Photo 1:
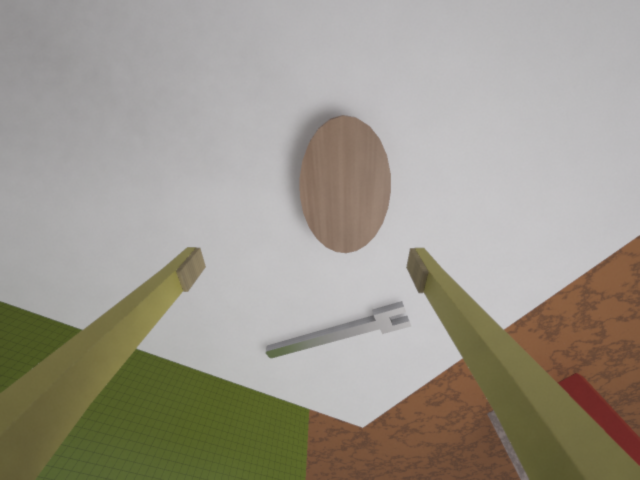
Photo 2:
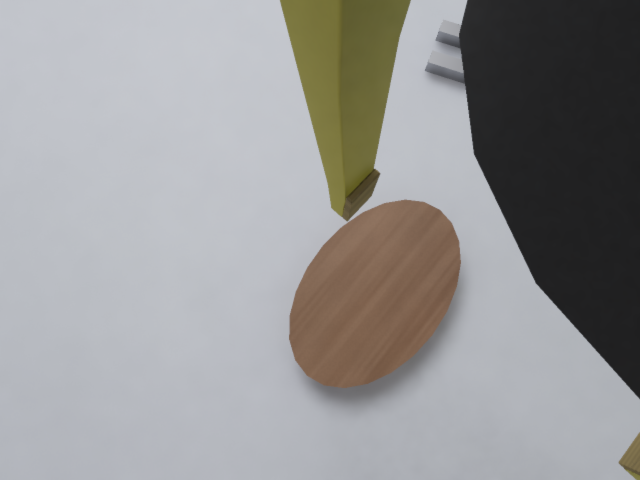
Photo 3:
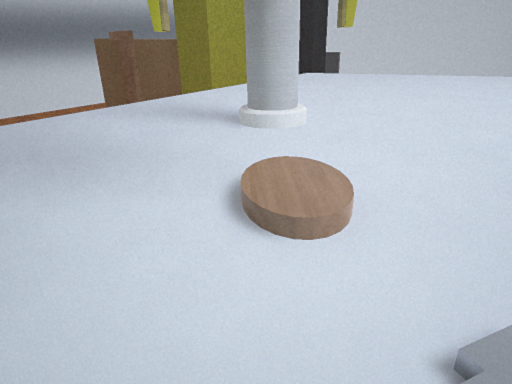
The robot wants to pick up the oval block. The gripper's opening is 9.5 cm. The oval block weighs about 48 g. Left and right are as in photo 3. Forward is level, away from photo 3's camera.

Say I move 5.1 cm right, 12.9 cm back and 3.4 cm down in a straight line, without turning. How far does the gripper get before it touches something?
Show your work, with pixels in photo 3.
Path of the gripper's tip: (253, 29) to (454, 148)
Height above the table: 10.3 cm to 6.9 cm
Nothing is in the way.
Answer: All the way
